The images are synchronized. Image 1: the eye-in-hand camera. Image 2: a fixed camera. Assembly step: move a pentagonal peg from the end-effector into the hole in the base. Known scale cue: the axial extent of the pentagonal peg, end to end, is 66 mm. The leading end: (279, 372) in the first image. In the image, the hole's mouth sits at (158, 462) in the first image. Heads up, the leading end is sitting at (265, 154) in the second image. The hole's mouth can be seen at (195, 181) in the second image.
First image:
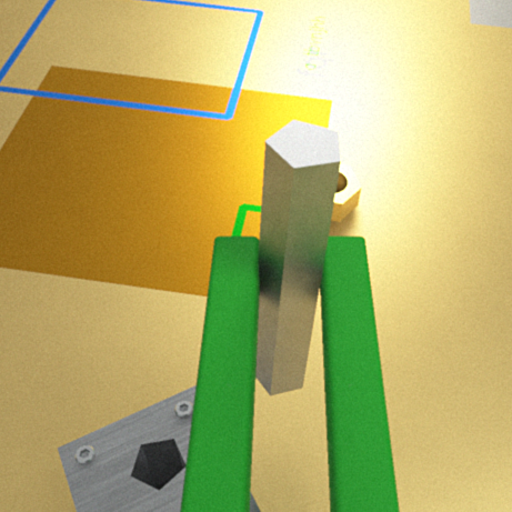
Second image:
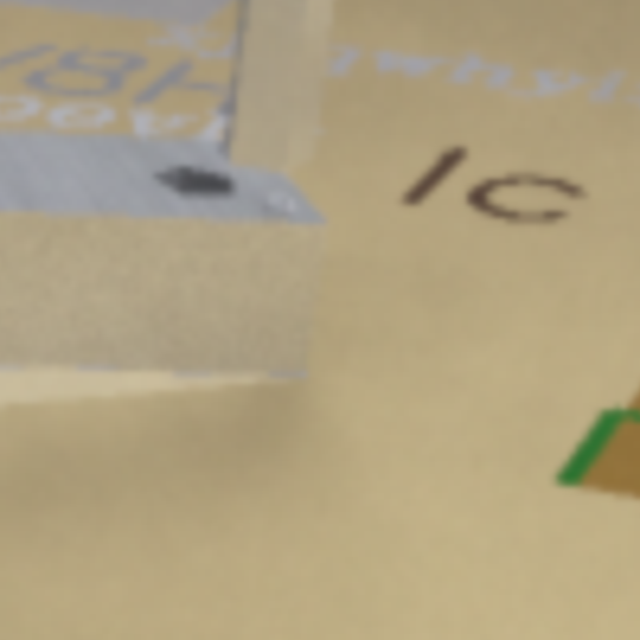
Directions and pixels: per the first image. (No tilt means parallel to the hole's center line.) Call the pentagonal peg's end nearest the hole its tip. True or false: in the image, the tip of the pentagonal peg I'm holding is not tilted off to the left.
False
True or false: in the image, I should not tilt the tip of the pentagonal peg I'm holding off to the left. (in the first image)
True
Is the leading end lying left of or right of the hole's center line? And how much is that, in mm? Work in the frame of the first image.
right, 31.5 mm
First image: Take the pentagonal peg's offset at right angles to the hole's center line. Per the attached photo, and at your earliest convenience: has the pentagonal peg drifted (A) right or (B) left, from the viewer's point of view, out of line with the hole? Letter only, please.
A
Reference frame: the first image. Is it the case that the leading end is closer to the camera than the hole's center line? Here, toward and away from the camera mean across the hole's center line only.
no
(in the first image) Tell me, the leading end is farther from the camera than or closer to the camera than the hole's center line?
farther
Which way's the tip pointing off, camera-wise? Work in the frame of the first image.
Away from the camera.
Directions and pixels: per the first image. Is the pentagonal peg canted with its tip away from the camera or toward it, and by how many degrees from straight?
Tip away from the camera, 2°
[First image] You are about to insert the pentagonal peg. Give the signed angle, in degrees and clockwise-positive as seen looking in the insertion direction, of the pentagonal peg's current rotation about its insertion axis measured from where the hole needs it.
+28°
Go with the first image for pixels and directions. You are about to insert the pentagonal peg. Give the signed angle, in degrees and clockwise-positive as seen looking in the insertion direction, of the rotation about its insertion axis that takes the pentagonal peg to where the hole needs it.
-28°
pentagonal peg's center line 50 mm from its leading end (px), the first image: (298, 216)
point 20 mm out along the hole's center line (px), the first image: (142, 419)
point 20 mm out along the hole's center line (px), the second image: (214, 53)
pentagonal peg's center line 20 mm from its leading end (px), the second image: (282, 19)
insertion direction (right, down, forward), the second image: [-0.08, 0.94, 0.32]
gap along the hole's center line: 15.6 mm
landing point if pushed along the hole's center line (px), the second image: (249, 260)
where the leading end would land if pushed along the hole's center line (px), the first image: (281, 407)
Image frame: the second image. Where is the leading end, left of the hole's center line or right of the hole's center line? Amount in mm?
right, 9.2 mm
